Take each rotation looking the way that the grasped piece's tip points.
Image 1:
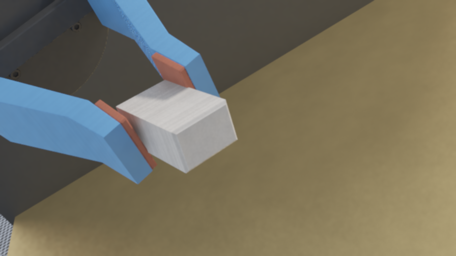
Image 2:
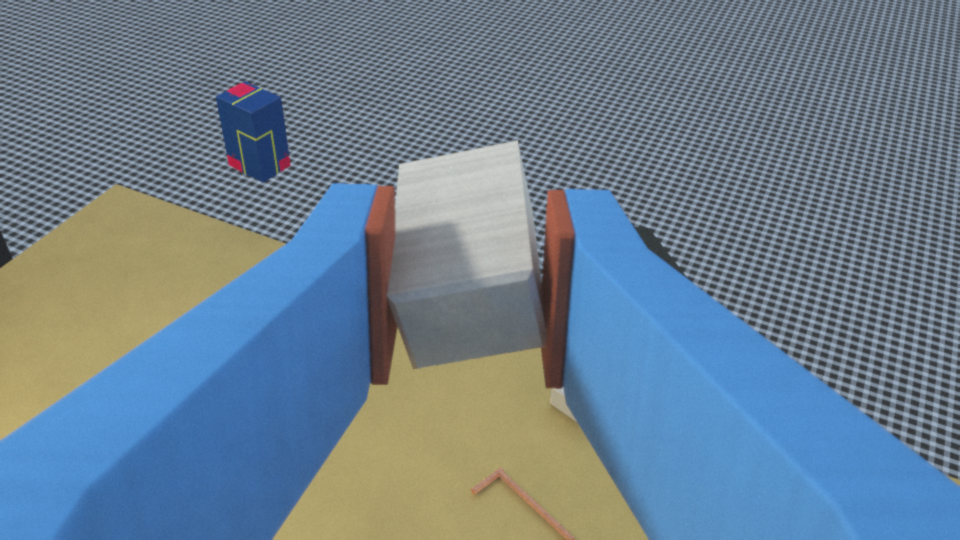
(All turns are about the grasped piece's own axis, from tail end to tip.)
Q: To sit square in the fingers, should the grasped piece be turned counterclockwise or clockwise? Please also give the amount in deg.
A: 14° clockwise
